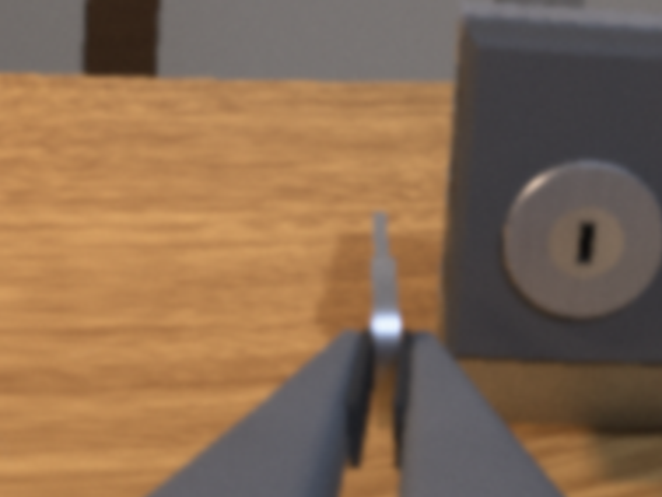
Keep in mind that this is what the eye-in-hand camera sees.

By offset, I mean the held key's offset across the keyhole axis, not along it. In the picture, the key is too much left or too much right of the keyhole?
Too much left
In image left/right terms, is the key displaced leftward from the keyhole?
Yes
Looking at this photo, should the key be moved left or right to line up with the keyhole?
It should be moved right.
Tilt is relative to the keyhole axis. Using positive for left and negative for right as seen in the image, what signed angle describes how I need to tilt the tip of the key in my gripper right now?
-4°
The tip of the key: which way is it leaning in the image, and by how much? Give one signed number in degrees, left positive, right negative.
4°
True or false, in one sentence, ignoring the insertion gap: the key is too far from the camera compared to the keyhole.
False, it is not too far from the camera.
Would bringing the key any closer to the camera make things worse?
Yes
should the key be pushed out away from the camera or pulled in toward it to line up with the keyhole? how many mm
pushed out away from the camera, 8.9 mm
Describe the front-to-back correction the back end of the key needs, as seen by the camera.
Leaning toward the camera
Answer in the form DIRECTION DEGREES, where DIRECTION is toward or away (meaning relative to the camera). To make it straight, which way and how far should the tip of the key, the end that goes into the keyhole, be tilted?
away 12
